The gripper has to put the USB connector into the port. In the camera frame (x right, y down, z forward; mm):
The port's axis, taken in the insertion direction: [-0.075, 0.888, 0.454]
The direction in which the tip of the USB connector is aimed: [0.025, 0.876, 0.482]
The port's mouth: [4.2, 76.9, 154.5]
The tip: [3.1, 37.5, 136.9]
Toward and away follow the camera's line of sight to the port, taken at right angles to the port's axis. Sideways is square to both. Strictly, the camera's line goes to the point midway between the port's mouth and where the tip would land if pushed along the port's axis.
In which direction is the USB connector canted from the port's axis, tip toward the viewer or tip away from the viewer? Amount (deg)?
2 deg away
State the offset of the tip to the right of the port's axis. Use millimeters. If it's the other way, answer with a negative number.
-5
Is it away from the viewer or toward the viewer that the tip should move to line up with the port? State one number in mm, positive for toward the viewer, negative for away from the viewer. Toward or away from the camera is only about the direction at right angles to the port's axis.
2
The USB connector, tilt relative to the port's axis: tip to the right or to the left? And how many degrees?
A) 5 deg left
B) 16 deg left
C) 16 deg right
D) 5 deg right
D
